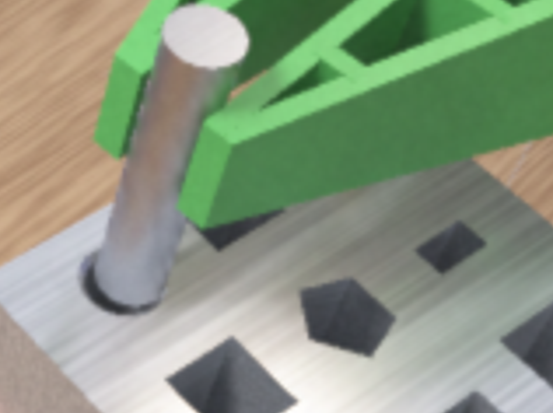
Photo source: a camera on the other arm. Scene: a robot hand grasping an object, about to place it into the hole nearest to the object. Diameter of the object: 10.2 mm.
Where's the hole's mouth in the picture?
(122, 281)

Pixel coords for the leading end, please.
(130, 275)

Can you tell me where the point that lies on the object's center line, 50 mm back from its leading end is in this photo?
(204, 38)

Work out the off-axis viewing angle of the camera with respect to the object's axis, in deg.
37°

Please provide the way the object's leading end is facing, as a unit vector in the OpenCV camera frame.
[-0.04, 0.63, 0.78]

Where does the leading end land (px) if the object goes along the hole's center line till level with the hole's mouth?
(127, 283)

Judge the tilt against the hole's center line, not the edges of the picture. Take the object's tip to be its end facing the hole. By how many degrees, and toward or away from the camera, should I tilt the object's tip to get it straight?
2 degrees, toward the camera.

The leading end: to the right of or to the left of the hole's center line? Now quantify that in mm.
Right, 0.9 mm

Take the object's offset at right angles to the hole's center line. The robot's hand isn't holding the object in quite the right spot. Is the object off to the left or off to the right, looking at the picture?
It's off to the right.

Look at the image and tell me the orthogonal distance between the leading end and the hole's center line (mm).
0.9 mm
